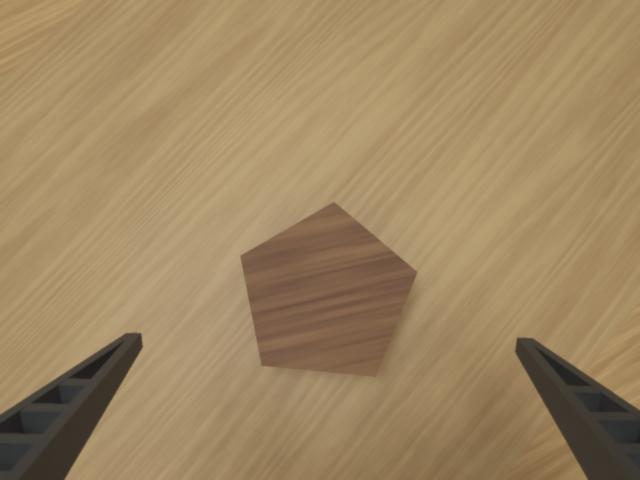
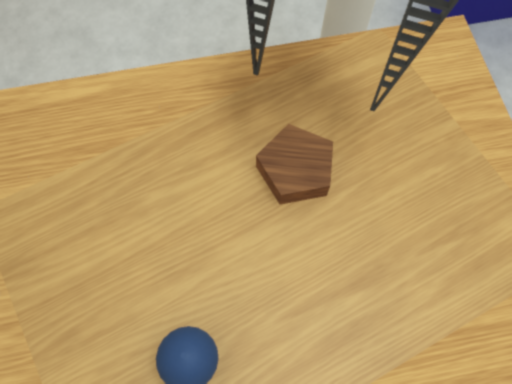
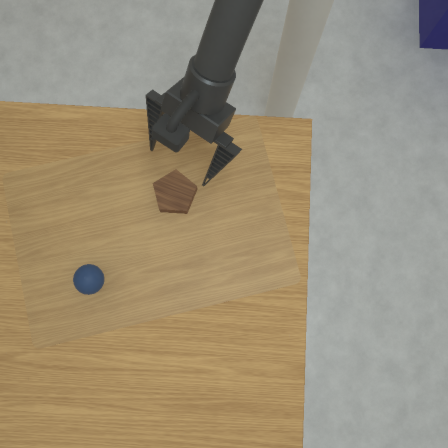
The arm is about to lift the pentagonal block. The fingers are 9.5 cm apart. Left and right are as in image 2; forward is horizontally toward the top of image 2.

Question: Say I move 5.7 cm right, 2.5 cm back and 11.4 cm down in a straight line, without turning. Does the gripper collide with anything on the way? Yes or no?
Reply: Yes
